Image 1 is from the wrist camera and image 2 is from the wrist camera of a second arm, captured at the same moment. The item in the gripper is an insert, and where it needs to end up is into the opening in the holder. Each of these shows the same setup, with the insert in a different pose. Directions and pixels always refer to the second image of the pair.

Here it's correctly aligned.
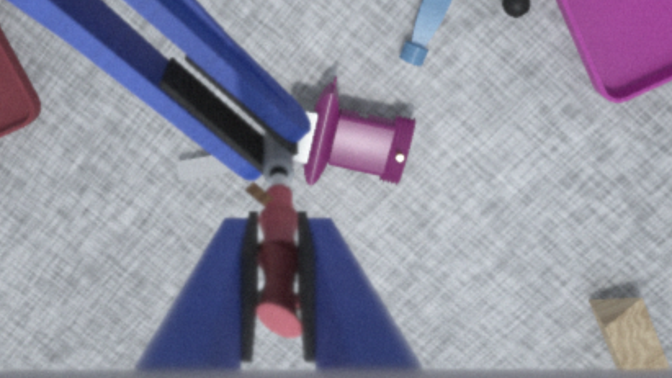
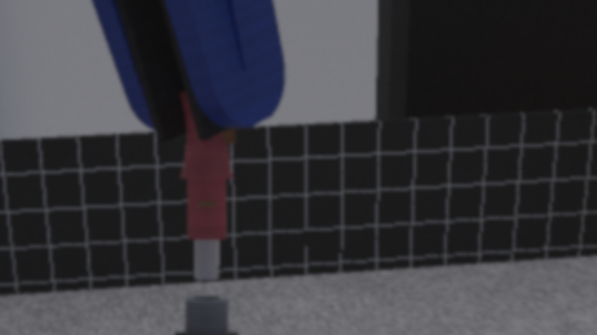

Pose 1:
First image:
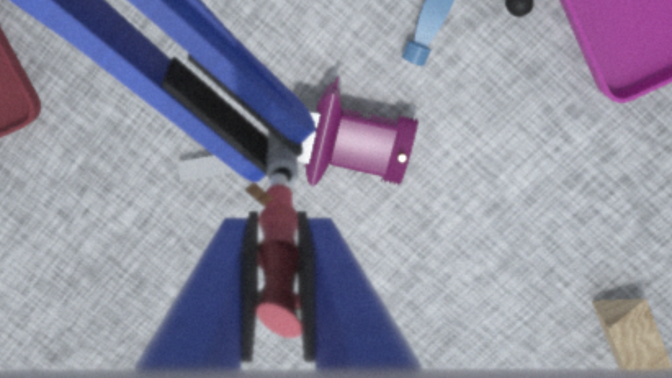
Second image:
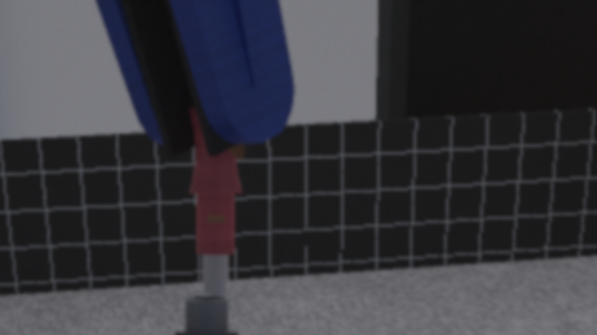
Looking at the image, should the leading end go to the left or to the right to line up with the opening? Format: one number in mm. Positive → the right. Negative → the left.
-1
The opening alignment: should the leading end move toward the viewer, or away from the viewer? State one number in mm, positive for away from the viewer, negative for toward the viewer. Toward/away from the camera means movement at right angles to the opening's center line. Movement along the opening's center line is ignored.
0
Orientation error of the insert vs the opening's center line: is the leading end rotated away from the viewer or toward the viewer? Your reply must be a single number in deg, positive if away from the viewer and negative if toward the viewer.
0.0

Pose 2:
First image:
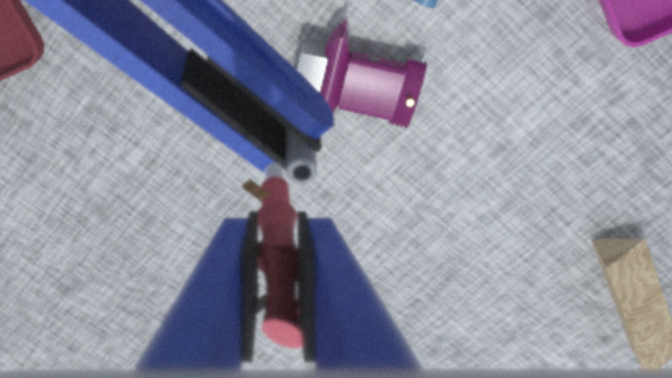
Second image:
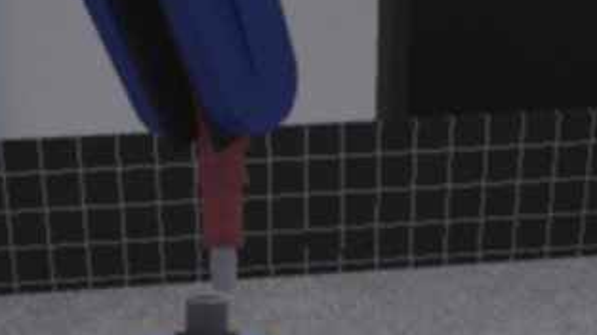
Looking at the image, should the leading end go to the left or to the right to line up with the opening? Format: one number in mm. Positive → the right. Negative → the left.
-3
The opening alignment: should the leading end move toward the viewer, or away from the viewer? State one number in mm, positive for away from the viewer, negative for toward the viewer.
6
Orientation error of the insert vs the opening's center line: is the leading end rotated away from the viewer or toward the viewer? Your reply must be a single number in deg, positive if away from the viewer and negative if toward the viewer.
-1.6
